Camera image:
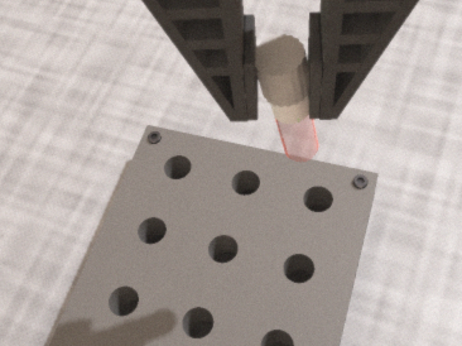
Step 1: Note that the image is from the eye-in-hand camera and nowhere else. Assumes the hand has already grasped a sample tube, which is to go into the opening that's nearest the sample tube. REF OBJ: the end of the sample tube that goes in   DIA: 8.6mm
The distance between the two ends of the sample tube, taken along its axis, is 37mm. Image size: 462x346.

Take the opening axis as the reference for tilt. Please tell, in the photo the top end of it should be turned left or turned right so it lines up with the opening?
right
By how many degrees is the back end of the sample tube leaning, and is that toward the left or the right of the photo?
6°, toward the left.
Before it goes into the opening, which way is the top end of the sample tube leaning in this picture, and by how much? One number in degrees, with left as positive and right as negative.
6°
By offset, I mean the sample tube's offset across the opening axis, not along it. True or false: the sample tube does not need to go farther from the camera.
True
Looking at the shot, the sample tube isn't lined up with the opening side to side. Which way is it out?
Right
